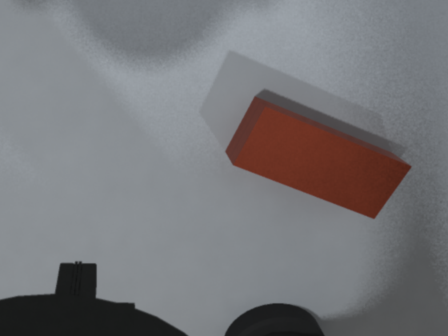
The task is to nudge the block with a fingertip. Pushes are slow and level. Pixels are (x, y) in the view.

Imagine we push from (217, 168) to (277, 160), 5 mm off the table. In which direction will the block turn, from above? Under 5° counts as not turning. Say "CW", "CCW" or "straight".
CW
